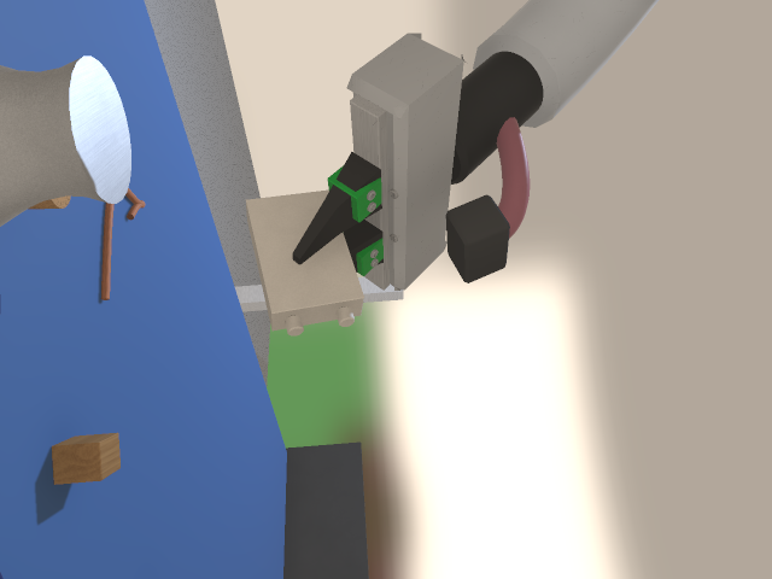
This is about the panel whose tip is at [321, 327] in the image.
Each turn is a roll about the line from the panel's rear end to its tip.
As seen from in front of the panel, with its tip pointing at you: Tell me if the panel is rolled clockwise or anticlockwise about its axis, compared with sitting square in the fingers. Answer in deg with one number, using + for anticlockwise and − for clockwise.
-9
